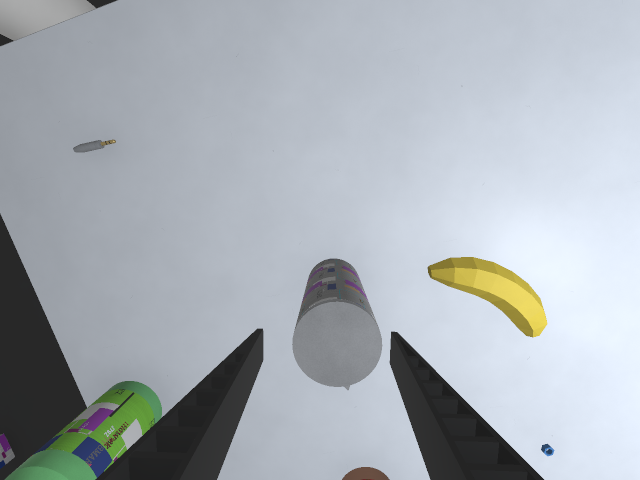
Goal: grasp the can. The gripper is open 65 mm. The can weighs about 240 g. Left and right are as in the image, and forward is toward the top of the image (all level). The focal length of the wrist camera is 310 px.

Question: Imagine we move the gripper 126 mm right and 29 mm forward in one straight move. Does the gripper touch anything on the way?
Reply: No
